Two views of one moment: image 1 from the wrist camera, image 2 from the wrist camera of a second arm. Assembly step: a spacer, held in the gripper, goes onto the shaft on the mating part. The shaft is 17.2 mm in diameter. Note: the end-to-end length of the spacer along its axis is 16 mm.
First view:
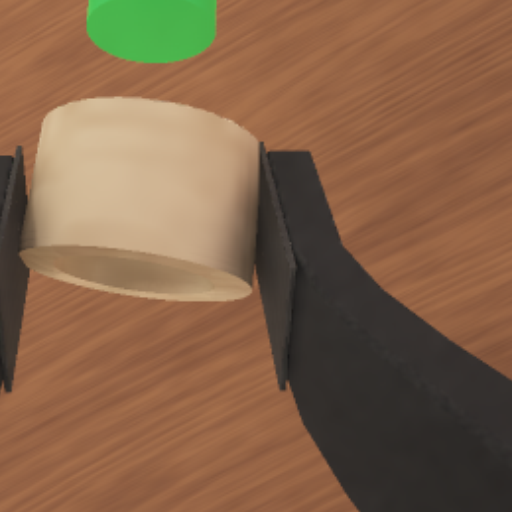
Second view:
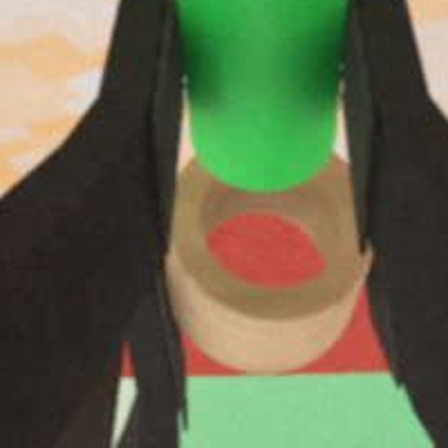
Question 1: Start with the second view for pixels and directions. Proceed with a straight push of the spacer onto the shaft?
Not yet. Tilt the spacer's rear end 5.3° right and 4.0° closer to the camera, pivoting on its leading end. Shift the spacer 1.0 mm left and 1.5 mm farther from the camera. Then slide it straight on.
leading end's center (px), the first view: [151, 140]
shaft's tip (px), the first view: [150, 30]
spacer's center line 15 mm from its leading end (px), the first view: [134, 264]
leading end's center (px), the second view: [271, 216]
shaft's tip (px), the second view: [263, 127]
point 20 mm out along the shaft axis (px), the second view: [263, 220]
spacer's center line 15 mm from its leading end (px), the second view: [261, 269]
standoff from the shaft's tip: 16.6 mm
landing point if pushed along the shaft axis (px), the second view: [271, 137]
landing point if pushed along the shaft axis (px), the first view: [156, 24]
